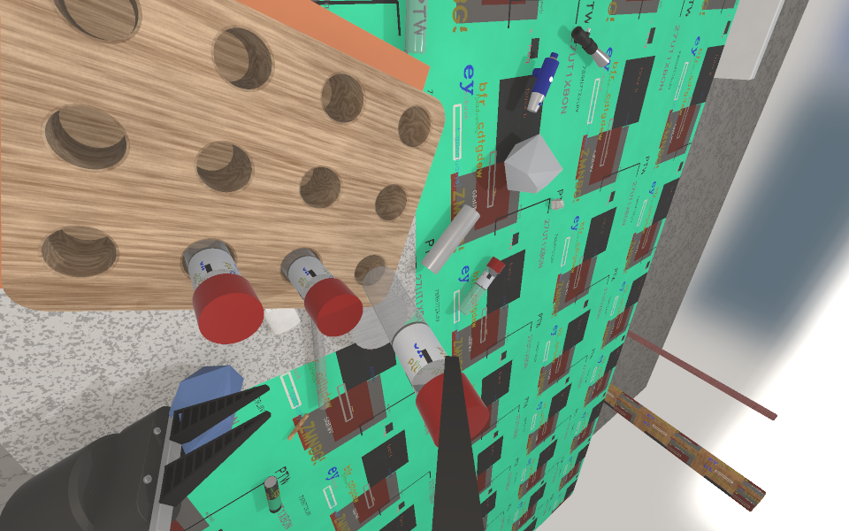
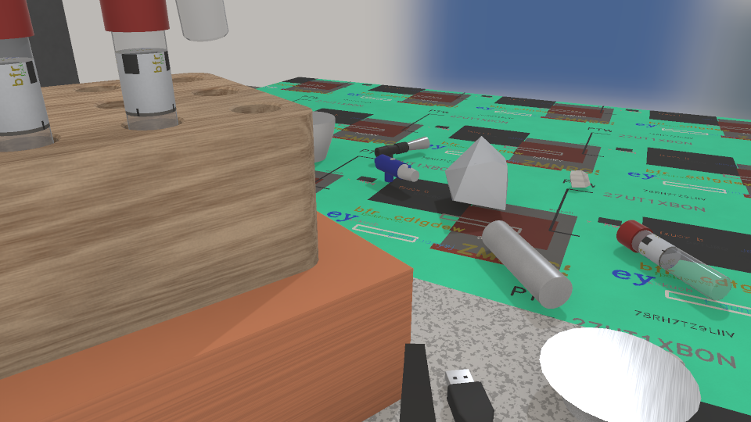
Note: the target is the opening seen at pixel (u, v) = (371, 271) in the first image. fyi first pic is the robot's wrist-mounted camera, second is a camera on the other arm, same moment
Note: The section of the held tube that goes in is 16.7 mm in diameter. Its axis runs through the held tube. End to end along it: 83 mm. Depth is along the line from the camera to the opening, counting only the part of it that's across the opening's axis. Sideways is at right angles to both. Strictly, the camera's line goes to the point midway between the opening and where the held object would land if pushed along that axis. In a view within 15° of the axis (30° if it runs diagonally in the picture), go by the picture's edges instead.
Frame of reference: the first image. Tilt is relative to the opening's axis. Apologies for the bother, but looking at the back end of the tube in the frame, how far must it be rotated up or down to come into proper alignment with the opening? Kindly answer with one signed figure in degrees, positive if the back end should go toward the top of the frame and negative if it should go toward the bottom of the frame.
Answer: +11°
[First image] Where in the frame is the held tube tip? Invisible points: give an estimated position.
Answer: [378, 279]
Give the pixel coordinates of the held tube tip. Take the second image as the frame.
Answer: [206, 35]
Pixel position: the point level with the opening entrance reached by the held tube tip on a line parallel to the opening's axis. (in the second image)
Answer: [214, 108]
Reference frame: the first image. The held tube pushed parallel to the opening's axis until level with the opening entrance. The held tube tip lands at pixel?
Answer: [353, 256]
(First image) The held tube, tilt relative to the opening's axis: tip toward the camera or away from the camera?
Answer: Away
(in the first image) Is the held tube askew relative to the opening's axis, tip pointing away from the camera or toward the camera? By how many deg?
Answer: Away, 2°
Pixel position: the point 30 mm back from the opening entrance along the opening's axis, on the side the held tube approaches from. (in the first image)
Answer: [399, 297]
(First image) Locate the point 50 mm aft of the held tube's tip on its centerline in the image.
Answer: [420, 353]
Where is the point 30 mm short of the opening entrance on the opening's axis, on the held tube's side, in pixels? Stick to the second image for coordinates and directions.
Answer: [249, 28]
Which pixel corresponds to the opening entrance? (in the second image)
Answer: [256, 107]
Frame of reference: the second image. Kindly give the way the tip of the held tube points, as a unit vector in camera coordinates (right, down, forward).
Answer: [0.02, 0.82, 0.58]
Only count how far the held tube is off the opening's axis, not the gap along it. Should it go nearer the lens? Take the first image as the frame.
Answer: No
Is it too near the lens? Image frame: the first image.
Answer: Yes
